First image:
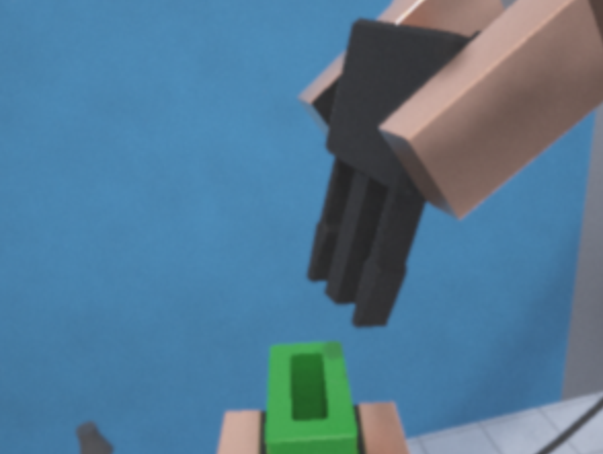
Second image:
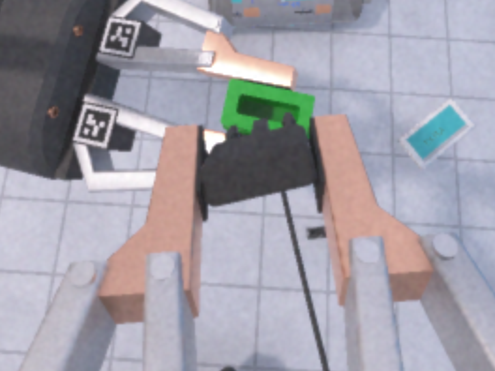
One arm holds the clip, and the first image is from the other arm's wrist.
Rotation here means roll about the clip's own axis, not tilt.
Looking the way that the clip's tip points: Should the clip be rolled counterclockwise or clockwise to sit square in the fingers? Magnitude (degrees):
10 degrees clockwise

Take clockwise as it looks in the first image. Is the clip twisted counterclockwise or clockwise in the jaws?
counterclockwise
